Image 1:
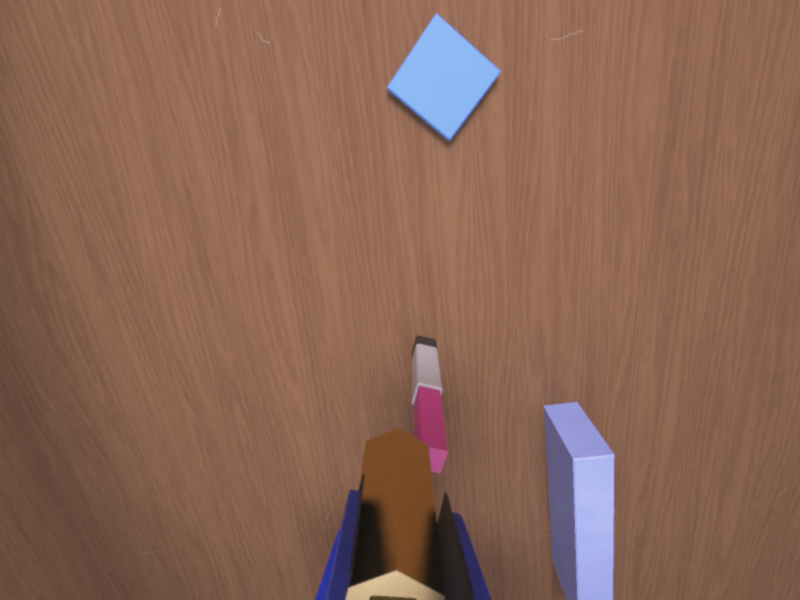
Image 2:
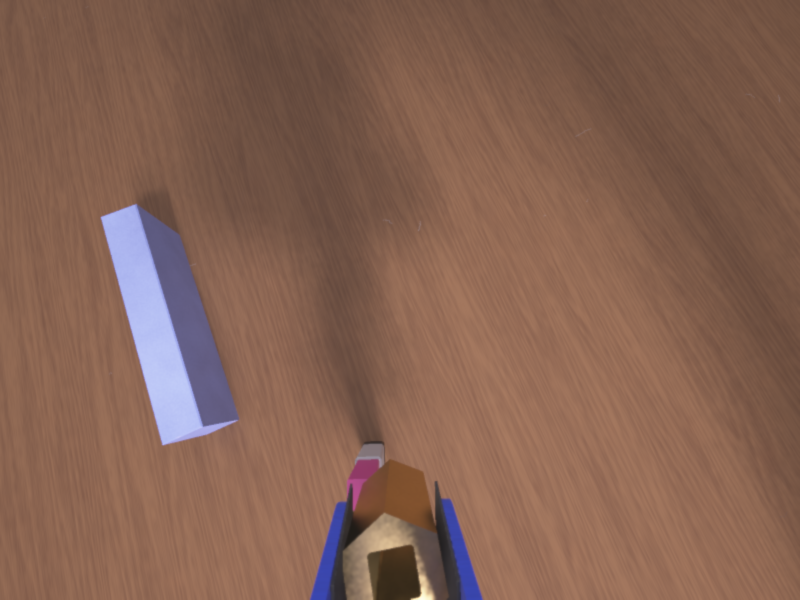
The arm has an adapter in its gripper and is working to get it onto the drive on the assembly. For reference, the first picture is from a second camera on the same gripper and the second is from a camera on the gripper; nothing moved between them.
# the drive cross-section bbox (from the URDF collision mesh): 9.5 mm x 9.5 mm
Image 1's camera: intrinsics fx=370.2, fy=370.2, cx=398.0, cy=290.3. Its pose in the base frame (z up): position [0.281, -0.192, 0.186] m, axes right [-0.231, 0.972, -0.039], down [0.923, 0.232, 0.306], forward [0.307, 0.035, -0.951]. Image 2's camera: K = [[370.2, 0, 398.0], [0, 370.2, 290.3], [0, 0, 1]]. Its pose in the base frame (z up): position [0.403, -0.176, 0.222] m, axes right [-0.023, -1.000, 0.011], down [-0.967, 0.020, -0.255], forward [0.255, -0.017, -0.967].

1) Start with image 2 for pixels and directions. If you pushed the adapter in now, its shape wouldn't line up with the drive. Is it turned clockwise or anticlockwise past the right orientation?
It's turned anticlockwise past it.
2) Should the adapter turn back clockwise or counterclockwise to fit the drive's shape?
clockwise
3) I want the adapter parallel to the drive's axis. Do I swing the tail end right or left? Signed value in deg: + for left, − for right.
-1
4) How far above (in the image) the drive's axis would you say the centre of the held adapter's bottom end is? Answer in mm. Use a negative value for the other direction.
0
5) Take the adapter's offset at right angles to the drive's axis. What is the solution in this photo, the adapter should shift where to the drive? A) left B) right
A
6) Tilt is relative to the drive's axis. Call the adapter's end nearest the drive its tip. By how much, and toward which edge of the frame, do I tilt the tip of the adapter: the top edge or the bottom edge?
3° toward the bottom edge
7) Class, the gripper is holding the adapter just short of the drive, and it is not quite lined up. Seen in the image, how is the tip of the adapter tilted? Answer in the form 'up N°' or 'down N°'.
up 3°
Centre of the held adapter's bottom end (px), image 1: x=395, y=458
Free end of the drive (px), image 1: x=430, y=459
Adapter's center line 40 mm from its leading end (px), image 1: x=393, y=583
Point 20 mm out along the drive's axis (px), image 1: x=433, y=511
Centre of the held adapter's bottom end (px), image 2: x=396, y=496
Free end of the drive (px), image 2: x=360, y=494
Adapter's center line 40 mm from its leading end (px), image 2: x=394, y=558
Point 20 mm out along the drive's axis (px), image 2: x=354, y=514
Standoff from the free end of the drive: 3 mm
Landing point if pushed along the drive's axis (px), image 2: x=396, y=493
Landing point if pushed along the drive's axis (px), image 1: x=396, y=451
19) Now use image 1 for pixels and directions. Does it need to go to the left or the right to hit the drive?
right
